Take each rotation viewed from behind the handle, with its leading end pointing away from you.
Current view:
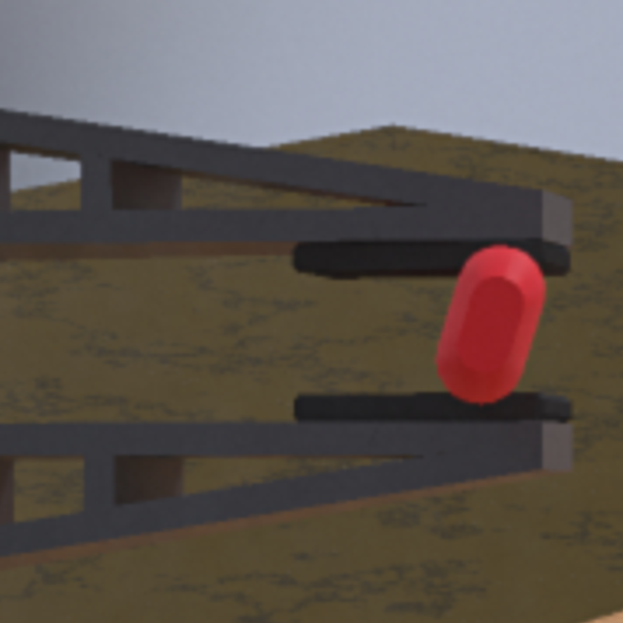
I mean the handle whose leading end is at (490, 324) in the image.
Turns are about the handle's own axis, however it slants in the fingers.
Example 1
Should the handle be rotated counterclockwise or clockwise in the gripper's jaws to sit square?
Clockwise
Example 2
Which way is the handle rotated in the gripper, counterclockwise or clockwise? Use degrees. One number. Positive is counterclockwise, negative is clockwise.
17
